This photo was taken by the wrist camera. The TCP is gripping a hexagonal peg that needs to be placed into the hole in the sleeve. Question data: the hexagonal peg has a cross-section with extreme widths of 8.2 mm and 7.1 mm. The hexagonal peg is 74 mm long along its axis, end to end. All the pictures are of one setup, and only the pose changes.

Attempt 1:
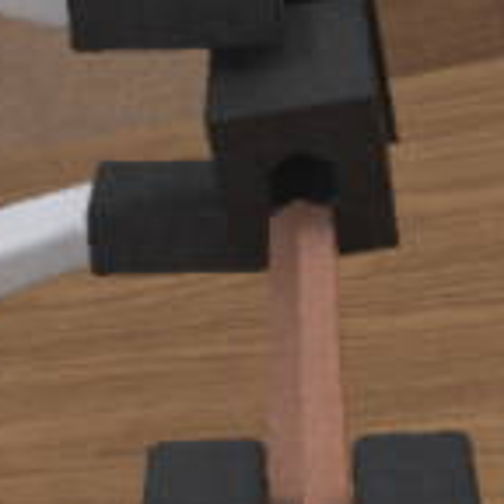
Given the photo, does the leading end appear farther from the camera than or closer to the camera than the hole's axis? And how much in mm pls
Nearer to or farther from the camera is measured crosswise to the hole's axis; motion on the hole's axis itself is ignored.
0.2 mm closer
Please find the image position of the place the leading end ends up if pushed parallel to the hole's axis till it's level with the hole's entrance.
(302, 184)

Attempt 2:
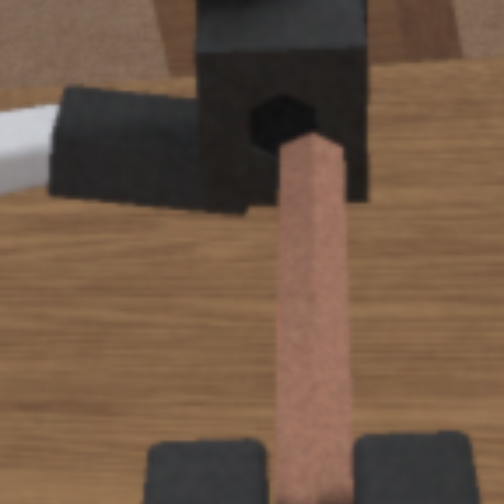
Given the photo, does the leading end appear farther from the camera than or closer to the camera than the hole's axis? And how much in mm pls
2.9 mm closer
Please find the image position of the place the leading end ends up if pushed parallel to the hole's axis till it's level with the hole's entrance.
(308, 106)

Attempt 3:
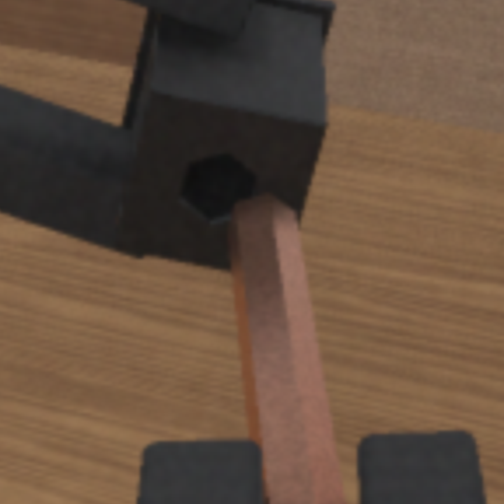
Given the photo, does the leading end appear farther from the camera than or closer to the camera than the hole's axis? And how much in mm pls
3.6 mm farther
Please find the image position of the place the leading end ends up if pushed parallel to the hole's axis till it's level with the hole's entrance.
(261, 217)

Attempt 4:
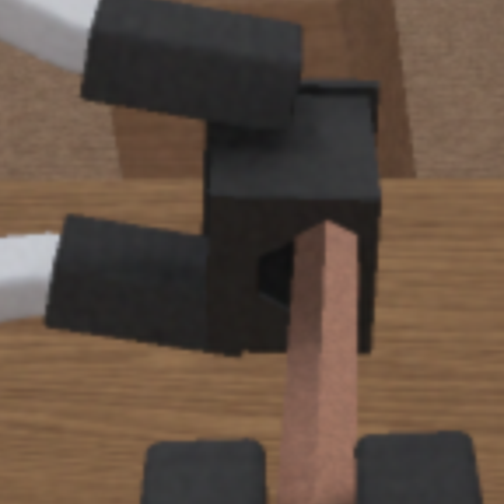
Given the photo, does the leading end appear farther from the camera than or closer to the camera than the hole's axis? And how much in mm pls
6.1 mm closer
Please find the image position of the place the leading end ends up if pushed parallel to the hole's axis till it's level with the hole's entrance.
(325, 230)

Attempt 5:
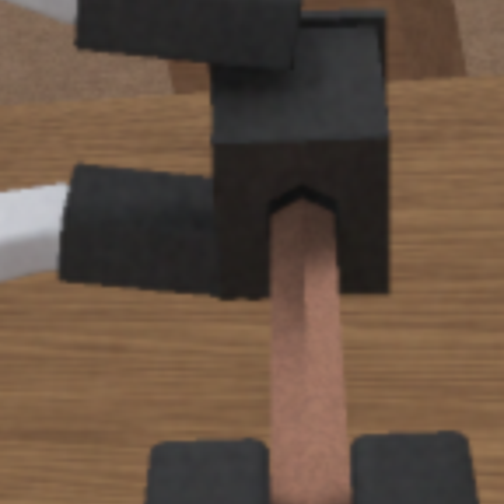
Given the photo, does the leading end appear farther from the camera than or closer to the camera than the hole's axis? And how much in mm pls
0.0 mm
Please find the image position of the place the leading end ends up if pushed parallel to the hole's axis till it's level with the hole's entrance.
(302, 220)

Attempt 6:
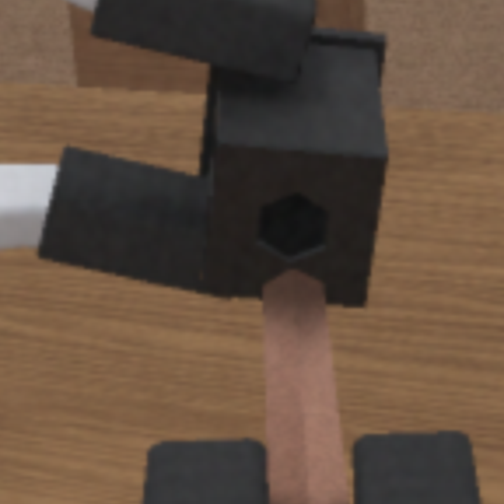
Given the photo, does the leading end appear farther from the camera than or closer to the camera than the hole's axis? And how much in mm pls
4.7 mm farther
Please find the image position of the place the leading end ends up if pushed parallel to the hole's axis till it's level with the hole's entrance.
(292, 261)
